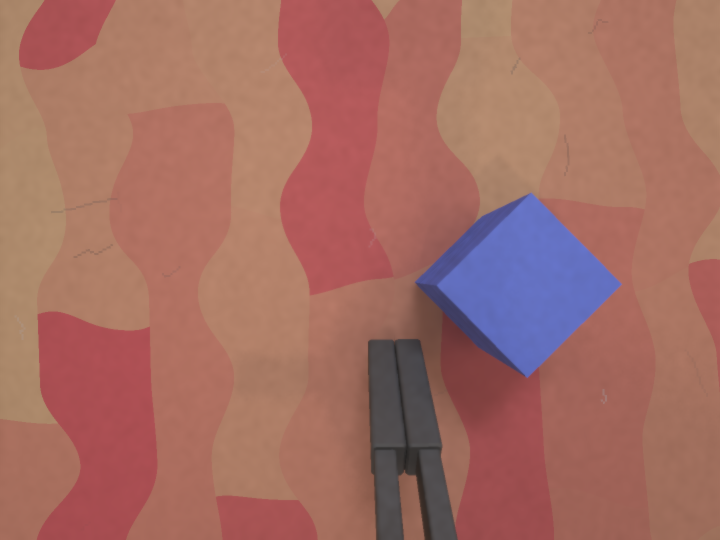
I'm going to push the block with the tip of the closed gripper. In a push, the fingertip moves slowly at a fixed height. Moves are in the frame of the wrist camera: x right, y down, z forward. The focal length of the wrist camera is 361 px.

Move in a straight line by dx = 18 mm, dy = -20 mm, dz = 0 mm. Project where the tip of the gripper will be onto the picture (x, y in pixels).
(451, 288)

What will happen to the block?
It slides, and turns clockwise by about 15° (seen from above).
